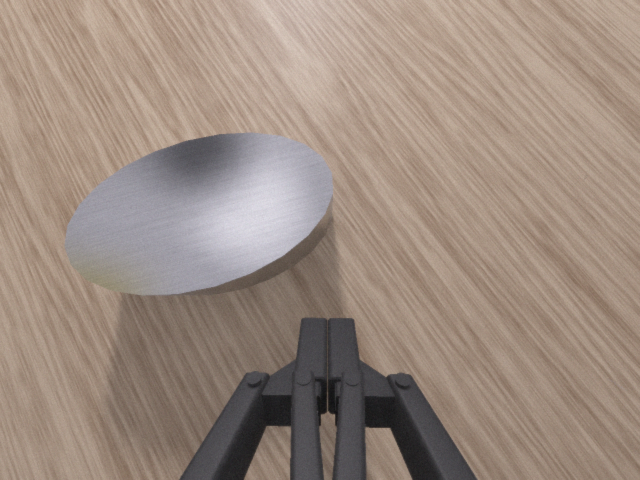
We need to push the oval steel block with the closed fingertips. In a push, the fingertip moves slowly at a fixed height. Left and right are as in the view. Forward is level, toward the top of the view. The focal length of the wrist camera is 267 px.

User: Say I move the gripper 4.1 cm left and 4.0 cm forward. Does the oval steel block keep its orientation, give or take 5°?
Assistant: Yes.

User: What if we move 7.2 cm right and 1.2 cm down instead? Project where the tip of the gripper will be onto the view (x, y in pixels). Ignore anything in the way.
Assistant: (485, 330)

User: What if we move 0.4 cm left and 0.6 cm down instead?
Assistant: (317, 331)
